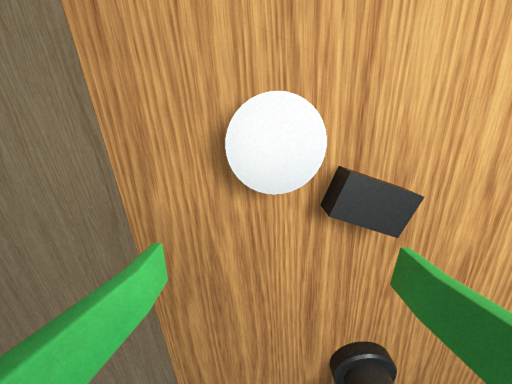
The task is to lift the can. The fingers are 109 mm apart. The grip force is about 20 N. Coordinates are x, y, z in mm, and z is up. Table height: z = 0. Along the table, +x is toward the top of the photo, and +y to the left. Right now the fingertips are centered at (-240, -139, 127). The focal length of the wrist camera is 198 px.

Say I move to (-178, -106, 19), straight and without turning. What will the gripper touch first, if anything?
The can
